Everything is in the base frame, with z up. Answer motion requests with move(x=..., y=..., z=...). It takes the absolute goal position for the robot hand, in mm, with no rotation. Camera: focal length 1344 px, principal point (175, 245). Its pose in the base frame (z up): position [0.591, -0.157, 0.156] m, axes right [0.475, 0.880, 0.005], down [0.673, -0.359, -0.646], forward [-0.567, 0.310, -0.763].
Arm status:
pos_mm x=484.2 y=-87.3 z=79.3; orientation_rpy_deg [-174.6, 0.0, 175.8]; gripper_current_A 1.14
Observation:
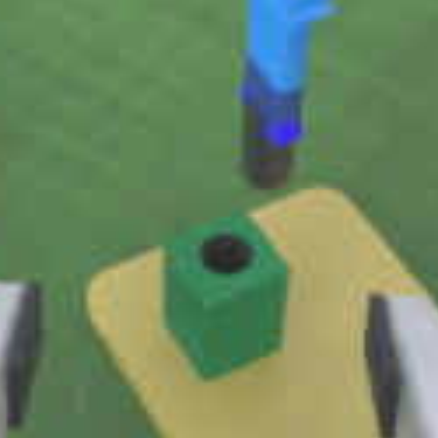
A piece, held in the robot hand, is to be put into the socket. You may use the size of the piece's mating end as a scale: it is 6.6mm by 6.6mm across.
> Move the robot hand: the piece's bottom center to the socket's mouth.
move(x=492.4, y=-98.2, z=77.5)
